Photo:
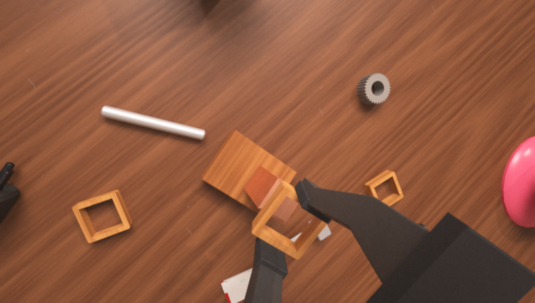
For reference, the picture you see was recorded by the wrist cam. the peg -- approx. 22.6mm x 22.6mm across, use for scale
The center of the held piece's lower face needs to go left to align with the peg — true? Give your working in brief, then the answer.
Leading end at (289, 215), peg at (283, 202)
Gap along the axis ≈ 23.3 mm
Pushed straight on, it lands at (276, 202)
Its miss has a component of 6.5 px left
Scale that way ≈ 1.53 px/mm
Offset = 6.5 / 1.53 = 4.2 mm
=> No
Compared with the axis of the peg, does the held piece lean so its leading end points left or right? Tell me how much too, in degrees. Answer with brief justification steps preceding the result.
Leading end at (289, 215)
10 mm back along its center line: (291, 225)
If it were straight, that would be at (296, 222)
The difference has a component of 4.0 px left
At about 1.88 px/mm, that's 4.0 / 1.88 = 2.1 mm
Its tail end leans asin(2.1 / 10) = 12° that way, so its leading end points right
=> Right, 12°
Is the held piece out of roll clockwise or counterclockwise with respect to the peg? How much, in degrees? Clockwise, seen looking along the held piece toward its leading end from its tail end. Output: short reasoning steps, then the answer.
Across its leading end, its midline runs from (273, 236) to (305, 194)
Matched to the peg, that would run from (272, 236) to (306, 195)
So it's rolled about 2° counterclockwise
=> Counterclockwise, 2°
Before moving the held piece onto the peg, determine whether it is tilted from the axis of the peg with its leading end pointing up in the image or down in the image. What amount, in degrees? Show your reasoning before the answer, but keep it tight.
Leading end at (289, 215)
10 mm back along its center line: (291, 225)
If it were straight, that would be at (296, 222)
The difference has a component of 2.7 px down in the image
At about 1.91 px/mm, that's 2.7 / 1.91 = 1.4 mm
Its tail end leans asin(1.4 / 10) = 8° that way, so its leading end points up in the image
=> Up, 8°
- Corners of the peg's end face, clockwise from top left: (279, 182), (302, 197), (286, 222), (263, 208)
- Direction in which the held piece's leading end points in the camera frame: [-0.05, -0.26, 0.97]
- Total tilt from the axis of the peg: 15°
